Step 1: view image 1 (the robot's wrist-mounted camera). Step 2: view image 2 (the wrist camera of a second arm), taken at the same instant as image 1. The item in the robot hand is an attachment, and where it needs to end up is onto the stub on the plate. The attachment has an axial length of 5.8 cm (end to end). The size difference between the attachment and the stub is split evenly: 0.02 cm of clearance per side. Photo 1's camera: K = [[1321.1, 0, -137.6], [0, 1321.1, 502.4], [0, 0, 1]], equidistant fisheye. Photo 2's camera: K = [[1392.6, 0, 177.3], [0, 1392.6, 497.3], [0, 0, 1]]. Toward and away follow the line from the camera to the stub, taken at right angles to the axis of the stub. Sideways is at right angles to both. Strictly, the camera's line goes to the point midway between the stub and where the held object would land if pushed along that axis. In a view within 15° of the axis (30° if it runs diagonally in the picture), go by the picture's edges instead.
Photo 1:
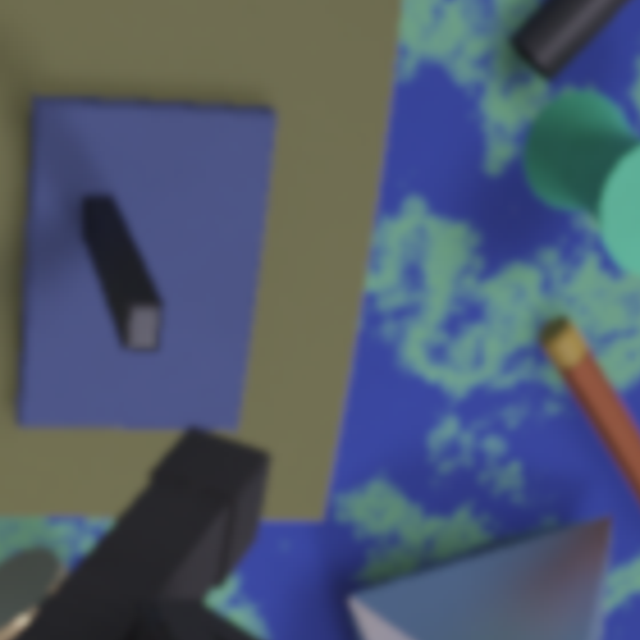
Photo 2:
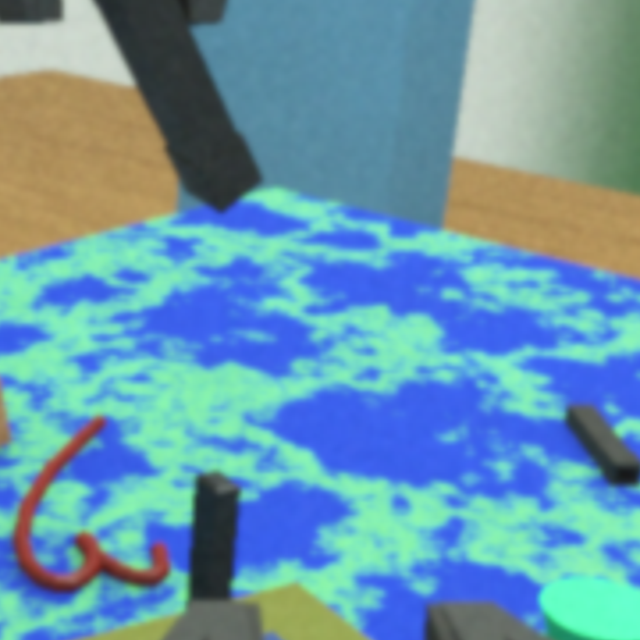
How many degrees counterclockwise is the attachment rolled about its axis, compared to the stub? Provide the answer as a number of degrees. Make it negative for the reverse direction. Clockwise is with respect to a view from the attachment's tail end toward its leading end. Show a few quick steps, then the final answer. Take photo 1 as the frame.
Across its leading end, its midline runs from [183, 468] to [265, 498]
Matched to the stub, that would run from [183, 468] to [265, 498]
So it's rolled about 0°
So: 0
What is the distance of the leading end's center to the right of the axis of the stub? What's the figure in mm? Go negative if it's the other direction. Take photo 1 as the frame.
2.2
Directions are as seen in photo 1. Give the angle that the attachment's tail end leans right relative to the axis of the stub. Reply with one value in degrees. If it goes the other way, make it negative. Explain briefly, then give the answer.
Leading end at [224, 483]
20 mm back along its center line: [144, 583]
If it were straight, that would be at [264, 587]
The difference has a component of 112.5 px left
At about 10.21 px/mm, that's 112.5 / 10.21 = 11.0 mm
Its tail end leans asin(11.0 / 20) = 33° that way, so its leading end points right
So: -33
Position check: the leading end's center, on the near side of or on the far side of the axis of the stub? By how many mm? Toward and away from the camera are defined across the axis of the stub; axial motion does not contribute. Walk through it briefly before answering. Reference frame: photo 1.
Photo 1: leading end at [224, 483], stub at [143, 328]
Photo 2: leading end at [224, 186], stub at [217, 478]
Let g be the gap along the axis, d the offset away from photo 1's camera, and s the offset to the right in photo 1
s ≈ 2.2 mm
In photo 1 it looks 18.8 mm out along the axis: 0.43 g + 0.91 d - 0.01 s = 18.8
In photo 2 it looks 50.4 mm out along the axis: 0.9 g - 0.22 d + 0.37 s = 50.4
Solving: g = 53.9 mm, d = -4.8 mm
So: Near side, 4.8 mm
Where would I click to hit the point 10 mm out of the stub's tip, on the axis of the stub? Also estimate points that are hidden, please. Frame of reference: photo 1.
[154, 357]
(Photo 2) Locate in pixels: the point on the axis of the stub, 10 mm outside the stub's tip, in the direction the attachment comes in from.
[221, 429]
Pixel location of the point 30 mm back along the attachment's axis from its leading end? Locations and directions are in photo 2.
[155, 44]
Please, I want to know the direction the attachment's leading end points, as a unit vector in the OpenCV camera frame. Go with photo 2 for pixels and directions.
[0.38, 0.59, 0.71]
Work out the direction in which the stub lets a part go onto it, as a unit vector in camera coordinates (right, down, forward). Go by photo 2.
[-0.05, 0.89, 0.45]
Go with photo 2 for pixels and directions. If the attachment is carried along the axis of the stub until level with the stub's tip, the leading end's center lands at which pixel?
[204, 467]
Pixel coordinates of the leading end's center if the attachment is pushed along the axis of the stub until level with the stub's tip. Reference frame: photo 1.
[147, 297]
